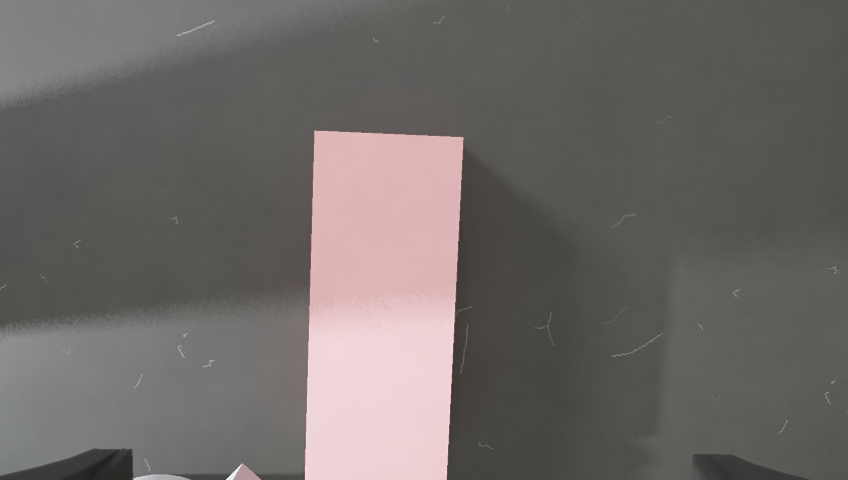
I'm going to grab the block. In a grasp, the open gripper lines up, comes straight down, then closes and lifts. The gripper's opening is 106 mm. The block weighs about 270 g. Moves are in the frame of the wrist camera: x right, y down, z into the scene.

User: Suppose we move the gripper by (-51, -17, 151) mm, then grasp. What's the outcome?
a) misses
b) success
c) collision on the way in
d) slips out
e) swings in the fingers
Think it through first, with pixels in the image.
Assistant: Open fingertips: (158, 303) and (424, 306)
Their height above the table: 17 mm
Way in: a finger hits the block at (430, 313).
Answer: c

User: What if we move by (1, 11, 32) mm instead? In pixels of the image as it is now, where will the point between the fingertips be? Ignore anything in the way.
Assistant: (418, 470)

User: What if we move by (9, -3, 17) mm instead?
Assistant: (454, 426)

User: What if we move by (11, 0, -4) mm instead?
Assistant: (472, 474)

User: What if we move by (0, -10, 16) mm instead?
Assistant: (414, 398)
